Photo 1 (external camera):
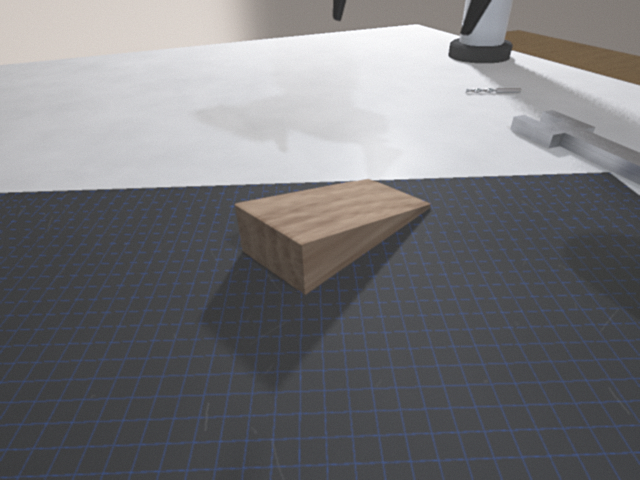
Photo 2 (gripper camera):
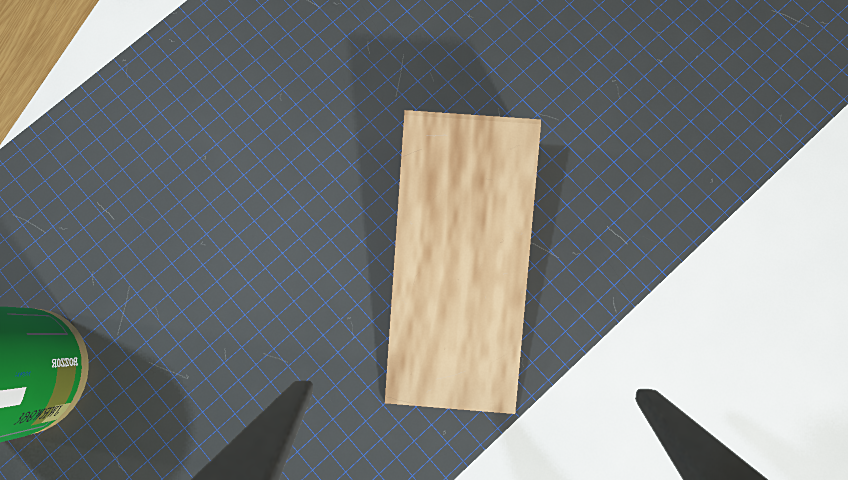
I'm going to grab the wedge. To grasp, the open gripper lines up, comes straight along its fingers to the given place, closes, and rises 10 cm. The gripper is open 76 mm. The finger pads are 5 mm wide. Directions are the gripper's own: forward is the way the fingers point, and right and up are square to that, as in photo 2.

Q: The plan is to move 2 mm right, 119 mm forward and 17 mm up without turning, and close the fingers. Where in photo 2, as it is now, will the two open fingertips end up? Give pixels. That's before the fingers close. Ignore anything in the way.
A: [373, 208] and [551, 211]

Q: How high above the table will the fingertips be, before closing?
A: 9 mm

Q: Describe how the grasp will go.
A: It's held firmly, and lifts cleanly.

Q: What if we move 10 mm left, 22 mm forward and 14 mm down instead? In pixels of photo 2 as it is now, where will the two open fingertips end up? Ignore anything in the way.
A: [294, 390] and [566, 397]

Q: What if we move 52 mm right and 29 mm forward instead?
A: [517, 338] and [787, 344]

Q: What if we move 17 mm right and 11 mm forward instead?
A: [387, 367] and [688, 374]

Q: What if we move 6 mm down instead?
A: [314, 408] and [632, 416]

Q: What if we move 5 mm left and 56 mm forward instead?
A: [332, 299] and [562, 304]

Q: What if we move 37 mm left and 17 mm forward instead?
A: [187, 351] and [472, 358]

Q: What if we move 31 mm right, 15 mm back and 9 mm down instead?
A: [445, 466] and [803, 475]
